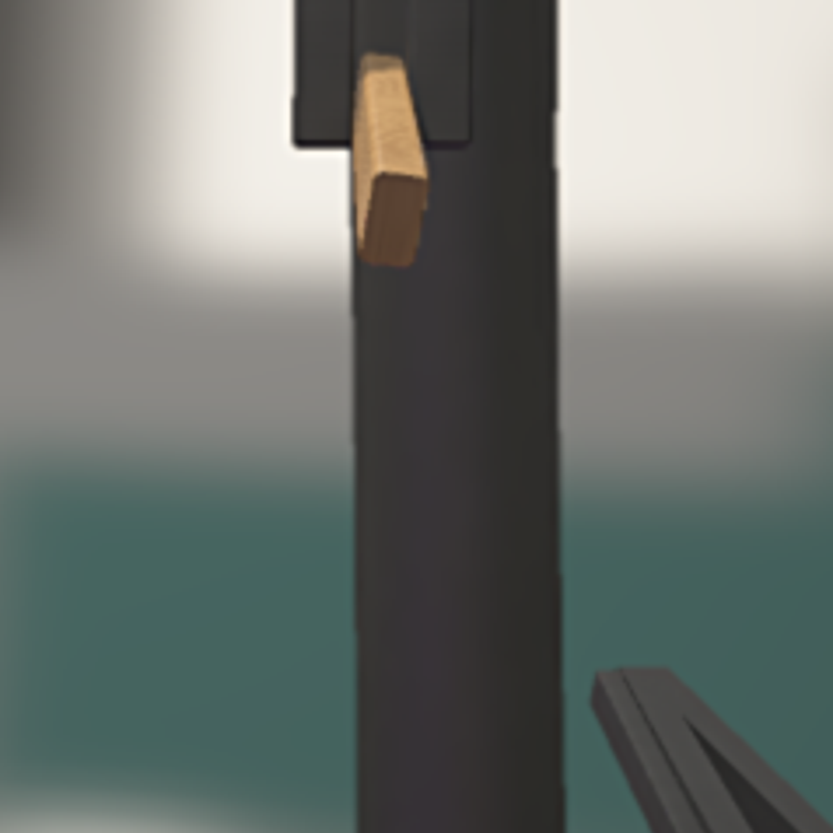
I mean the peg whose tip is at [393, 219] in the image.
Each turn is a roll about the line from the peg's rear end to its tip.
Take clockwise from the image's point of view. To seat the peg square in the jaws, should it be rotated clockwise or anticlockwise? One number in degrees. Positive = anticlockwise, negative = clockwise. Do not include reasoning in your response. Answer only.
8
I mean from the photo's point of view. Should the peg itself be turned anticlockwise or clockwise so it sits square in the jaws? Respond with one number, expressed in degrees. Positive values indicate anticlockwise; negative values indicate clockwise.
8
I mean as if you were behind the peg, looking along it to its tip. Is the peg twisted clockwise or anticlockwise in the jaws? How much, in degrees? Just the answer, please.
anticlockwise, 8 degrees
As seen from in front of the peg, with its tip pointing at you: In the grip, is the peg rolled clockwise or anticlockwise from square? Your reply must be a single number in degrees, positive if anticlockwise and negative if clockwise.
-8
